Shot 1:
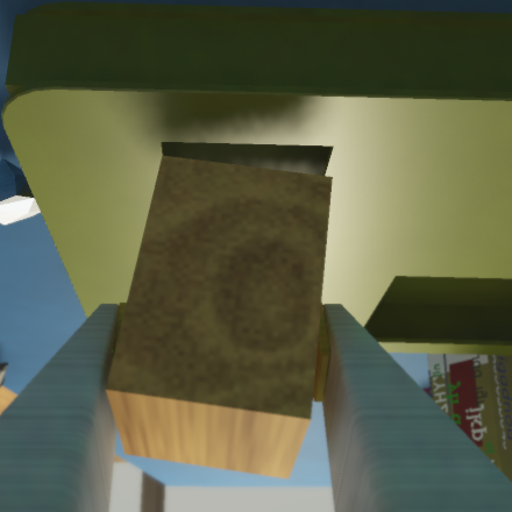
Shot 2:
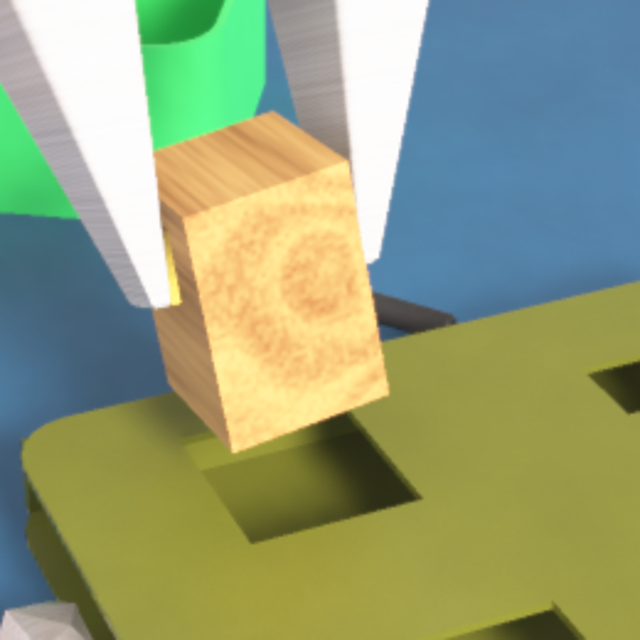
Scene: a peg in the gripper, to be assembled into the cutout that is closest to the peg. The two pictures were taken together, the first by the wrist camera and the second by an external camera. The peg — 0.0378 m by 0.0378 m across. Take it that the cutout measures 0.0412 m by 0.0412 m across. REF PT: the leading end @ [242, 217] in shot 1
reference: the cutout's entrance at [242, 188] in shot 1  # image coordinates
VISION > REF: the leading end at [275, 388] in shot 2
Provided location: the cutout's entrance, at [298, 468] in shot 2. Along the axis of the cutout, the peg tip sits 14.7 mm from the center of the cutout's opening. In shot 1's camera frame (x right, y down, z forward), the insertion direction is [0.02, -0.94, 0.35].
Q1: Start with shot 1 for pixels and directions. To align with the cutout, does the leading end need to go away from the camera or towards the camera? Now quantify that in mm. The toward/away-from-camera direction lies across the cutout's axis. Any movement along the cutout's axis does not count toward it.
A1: away, 11.1 mm
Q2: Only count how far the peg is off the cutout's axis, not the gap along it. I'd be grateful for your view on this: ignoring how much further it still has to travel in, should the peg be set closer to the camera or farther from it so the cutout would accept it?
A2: farther
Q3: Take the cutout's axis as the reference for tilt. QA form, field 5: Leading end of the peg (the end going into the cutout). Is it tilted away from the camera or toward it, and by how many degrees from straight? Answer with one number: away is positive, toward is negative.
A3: 8.7°
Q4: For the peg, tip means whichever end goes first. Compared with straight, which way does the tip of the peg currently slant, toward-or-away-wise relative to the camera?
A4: Away from the camera
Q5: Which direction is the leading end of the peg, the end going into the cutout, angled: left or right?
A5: right
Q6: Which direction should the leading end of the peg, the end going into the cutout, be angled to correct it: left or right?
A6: left
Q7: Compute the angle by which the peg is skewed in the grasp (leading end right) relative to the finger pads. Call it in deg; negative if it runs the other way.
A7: 8.6
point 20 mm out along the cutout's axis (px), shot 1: [242, 257]
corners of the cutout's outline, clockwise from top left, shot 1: [160, 141], [333, 146], [309, 226], [168, 223]
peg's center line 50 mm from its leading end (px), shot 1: [211, 408]
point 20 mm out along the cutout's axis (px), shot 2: [299, 394]
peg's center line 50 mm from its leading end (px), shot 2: [235, 190]
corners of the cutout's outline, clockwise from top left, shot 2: [178, 439], [340, 399], [423, 499], [251, 544]
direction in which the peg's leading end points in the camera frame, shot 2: [0.21, 0.90, 0.38]
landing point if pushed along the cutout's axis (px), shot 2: [275, 442]
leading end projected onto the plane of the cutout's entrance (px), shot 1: [242, 165]
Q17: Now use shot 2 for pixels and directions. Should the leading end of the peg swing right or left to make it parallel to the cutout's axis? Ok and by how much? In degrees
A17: left, 10.3 deg
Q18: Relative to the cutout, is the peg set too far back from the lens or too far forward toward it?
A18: Too far back from the lens, 9.8 mm.
